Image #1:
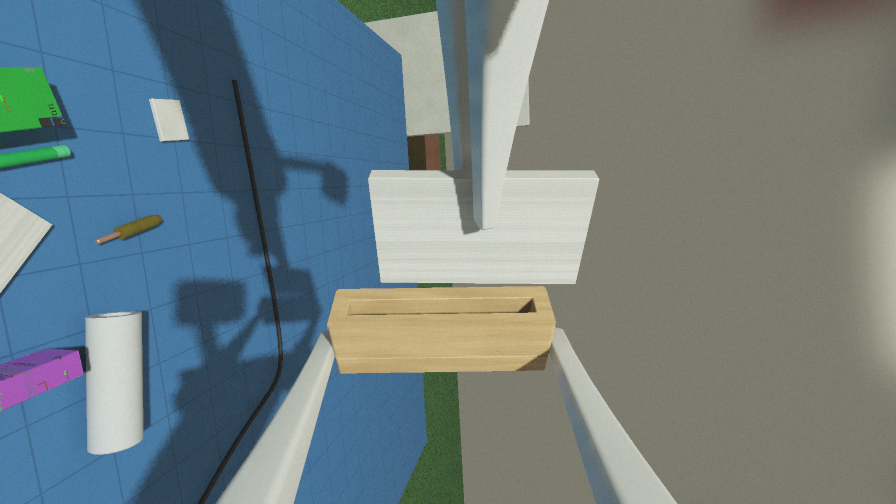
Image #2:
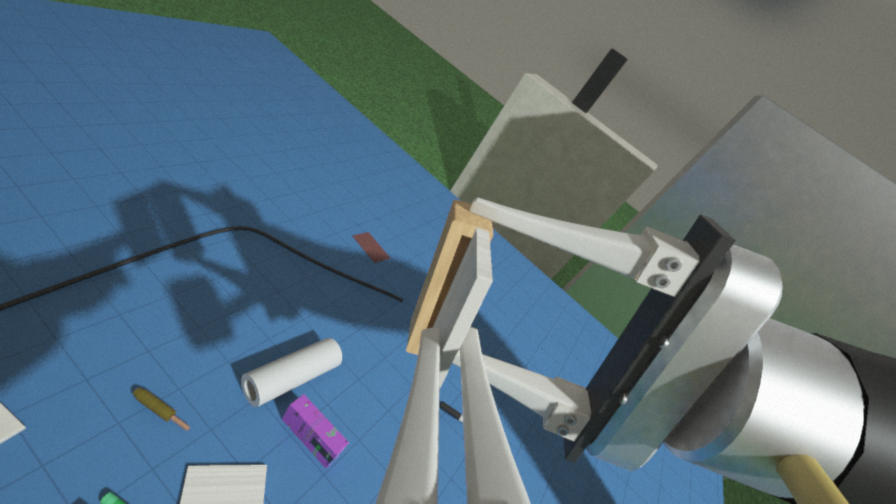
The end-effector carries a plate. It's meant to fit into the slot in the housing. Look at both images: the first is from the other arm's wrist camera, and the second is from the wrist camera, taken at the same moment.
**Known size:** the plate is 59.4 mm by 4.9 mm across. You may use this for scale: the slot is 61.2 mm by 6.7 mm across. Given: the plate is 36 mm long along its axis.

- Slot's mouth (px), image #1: x=441, y=305
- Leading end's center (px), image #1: x=477, y=278
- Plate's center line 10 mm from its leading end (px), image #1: x=478, y=252
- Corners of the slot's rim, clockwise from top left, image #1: x=349, y=300, x=532, y=297, x=536, y=312, x=346, y=314
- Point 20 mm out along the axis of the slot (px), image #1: x=440, y=258
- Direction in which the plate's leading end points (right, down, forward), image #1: [0.01, 0.81, 0.58]
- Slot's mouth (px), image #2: x=446, y=296
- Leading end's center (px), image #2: x=454, y=291
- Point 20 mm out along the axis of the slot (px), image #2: x=445, y=325
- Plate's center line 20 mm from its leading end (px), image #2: x=452, y=322
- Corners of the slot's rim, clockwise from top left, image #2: x=461, y=235, x=477, y=239, x=433, y=349, x=419, y=346
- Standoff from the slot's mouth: 12.1 mm
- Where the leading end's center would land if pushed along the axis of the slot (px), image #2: x=455, y=276
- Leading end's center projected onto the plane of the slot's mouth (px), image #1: x=475, y=306
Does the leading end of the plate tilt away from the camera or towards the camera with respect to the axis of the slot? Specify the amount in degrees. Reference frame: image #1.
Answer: 2° towards
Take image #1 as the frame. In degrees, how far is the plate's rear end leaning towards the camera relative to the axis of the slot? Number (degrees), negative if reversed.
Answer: -2
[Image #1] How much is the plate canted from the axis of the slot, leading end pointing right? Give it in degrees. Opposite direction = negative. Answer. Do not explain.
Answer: 0
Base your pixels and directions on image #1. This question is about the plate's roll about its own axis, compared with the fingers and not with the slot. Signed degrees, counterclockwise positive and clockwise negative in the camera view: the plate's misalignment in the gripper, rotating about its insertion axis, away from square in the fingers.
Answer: -21°
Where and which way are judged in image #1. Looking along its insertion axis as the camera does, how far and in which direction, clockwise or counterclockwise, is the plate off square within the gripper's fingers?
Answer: It's 21° clockwise off square in the fingers.
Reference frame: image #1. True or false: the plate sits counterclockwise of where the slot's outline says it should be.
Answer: False.
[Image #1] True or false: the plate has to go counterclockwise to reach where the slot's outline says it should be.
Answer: True.
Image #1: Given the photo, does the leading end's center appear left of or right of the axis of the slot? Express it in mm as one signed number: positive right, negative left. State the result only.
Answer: 11.2
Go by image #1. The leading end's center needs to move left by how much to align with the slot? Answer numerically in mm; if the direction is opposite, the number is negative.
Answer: 11.2
